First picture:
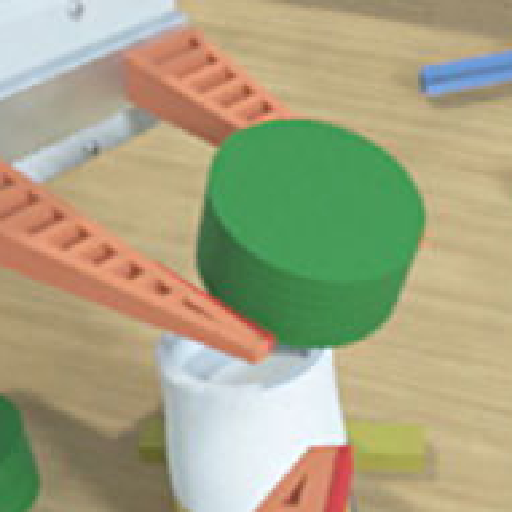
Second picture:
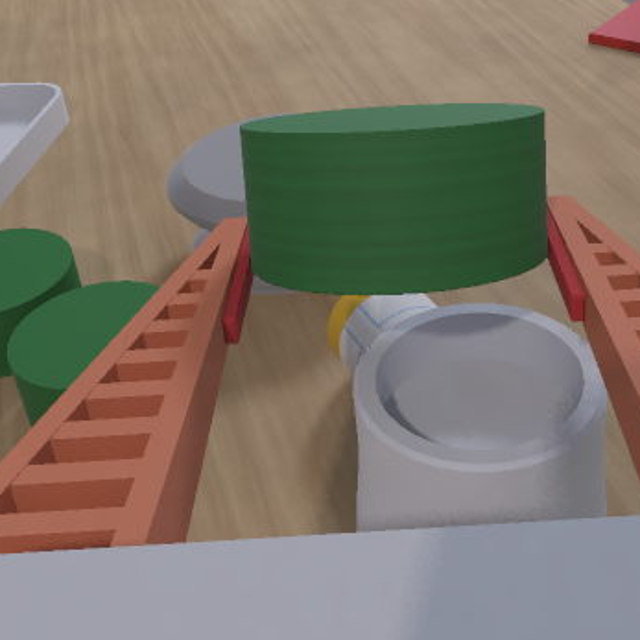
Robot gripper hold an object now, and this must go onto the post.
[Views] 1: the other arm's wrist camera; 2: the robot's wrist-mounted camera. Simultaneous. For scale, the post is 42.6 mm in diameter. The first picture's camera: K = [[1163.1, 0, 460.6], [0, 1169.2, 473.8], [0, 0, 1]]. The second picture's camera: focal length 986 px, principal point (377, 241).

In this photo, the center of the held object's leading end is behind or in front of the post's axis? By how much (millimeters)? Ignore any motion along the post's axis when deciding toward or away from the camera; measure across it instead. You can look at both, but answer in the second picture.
Behind, 8.7 mm
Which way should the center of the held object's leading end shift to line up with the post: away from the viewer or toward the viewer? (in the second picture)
Toward
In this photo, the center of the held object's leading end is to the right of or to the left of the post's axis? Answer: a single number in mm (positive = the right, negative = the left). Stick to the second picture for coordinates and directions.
-12.5
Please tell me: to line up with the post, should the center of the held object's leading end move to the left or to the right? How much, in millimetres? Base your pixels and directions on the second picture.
Right, 12.5 mm
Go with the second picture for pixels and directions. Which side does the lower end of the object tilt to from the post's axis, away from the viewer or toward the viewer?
Toward
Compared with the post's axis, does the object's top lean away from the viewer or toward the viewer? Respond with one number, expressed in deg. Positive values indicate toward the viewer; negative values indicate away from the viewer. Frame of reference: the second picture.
-21
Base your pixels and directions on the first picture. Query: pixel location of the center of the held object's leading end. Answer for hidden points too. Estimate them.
(299, 267)
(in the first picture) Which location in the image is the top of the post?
(243, 341)
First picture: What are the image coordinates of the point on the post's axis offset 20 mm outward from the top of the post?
(234, 271)
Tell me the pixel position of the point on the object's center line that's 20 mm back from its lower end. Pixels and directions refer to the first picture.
(316, 207)
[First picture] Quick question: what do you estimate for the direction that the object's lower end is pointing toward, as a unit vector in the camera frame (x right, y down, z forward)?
[-0.30, 0.53, 0.80]
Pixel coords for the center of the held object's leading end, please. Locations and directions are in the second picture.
(399, 257)
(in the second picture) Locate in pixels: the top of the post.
(478, 375)
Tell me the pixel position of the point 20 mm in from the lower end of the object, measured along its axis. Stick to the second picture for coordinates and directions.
(392, 137)
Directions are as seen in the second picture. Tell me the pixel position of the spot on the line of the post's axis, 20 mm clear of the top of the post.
(477, 277)
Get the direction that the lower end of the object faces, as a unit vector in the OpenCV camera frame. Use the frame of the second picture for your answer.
[0.06, 0.98, 0.20]
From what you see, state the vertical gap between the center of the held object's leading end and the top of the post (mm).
18.6 mm
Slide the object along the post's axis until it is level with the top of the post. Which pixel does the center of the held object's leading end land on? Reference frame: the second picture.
(404, 345)
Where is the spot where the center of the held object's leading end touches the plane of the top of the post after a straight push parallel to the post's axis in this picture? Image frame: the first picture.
(305, 331)
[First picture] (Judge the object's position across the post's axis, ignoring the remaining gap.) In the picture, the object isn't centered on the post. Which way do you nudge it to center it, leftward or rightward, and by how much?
Leftward, 15.1 mm
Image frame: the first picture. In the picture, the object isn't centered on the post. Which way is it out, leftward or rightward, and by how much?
Rightward, 15.1 mm
